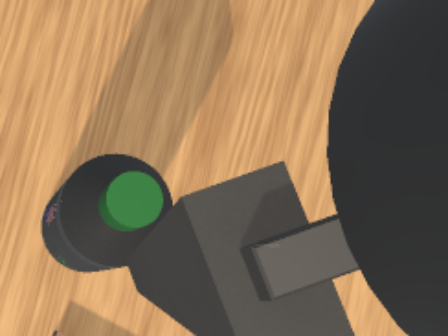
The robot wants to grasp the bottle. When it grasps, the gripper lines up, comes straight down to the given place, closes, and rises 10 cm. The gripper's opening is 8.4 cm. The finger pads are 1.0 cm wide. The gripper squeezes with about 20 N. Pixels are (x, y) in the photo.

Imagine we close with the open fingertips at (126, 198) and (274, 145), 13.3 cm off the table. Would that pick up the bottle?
No.
